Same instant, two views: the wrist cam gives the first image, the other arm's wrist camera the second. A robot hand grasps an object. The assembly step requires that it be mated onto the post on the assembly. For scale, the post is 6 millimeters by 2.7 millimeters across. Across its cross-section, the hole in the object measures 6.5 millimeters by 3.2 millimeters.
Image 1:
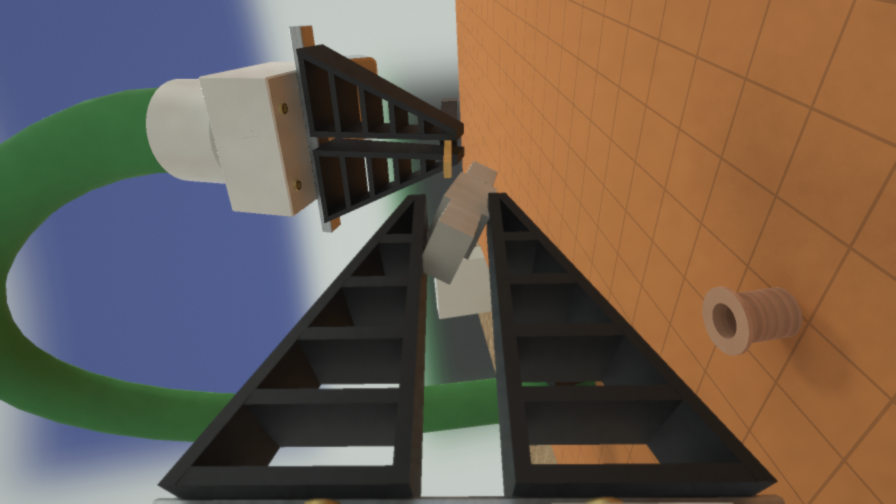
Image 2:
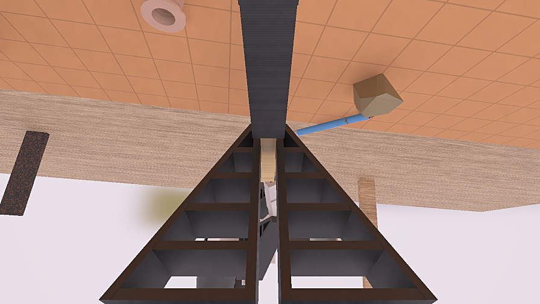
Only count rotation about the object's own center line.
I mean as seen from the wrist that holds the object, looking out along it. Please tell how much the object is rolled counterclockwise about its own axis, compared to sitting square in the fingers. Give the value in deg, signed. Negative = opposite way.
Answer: -25
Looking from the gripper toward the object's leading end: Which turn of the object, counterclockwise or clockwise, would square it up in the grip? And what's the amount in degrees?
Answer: Counterclockwise, 25 deg
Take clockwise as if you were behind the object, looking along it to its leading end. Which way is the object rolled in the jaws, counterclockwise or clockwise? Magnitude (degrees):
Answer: Clockwise, 25 deg
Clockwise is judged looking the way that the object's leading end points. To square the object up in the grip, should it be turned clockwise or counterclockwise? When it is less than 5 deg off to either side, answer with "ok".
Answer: Counterclockwise
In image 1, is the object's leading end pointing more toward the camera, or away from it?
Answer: Away
